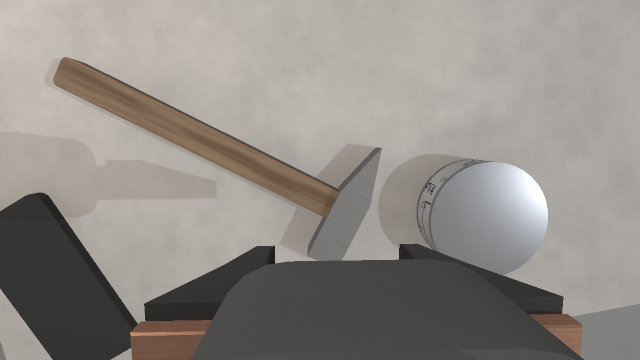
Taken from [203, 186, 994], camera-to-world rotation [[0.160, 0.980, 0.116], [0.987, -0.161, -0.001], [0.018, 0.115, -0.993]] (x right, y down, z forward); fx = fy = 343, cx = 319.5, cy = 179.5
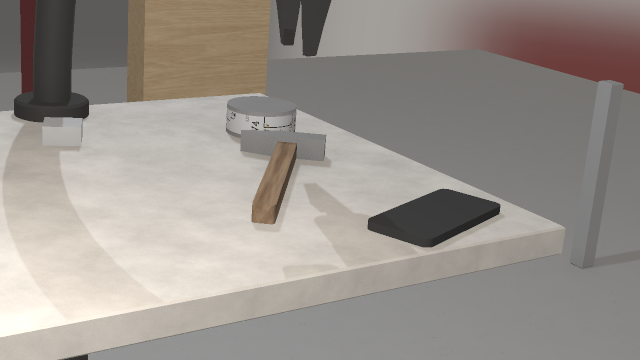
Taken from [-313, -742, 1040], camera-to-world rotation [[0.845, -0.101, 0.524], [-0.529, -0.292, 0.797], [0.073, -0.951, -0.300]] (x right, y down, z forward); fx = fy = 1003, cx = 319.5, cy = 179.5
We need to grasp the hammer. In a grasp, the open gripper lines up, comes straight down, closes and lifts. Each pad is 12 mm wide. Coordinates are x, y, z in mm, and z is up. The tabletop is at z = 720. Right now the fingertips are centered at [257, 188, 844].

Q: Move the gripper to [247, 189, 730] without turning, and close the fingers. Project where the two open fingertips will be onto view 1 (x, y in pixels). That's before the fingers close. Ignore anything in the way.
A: [291, 195] and [363, 194]

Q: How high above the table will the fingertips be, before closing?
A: 10 mm

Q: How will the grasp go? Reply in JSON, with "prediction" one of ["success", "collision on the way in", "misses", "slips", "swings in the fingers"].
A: {"prediction": "collision on the way in"}

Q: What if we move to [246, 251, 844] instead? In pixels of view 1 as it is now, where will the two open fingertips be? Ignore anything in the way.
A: [410, 211] and [534, 210]

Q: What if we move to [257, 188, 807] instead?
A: [282, 236] and [382, 234]
